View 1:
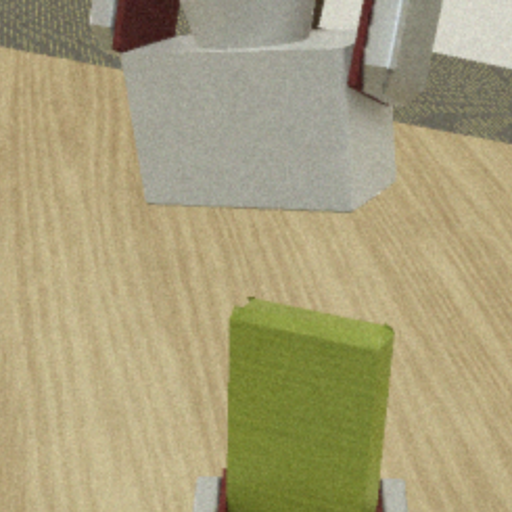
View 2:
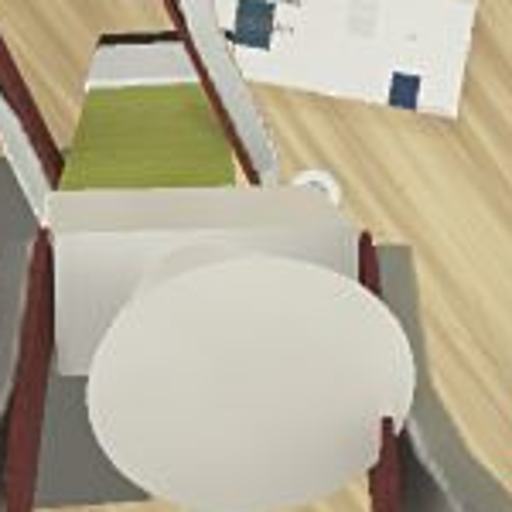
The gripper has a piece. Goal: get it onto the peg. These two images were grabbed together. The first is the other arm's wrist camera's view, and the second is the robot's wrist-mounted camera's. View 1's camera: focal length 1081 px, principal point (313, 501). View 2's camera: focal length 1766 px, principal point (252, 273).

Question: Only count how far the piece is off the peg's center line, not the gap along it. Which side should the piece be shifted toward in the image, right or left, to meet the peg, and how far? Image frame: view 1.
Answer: Right, 5.1 mm
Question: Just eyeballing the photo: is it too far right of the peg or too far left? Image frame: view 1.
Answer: It's too far left.
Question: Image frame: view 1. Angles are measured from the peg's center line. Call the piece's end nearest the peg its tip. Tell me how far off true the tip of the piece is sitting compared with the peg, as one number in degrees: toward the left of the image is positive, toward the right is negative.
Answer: -8°
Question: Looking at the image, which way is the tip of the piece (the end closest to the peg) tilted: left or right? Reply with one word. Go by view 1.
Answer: right
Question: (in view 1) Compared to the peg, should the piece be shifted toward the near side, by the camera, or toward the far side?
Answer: Toward the far side, 1.5 mm.
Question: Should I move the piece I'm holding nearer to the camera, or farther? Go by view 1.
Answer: I should move it farther.
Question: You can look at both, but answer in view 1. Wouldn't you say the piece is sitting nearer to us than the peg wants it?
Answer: Yes
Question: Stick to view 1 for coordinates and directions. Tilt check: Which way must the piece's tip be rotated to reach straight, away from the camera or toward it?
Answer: The tip must be rotated 2° away from the camera.
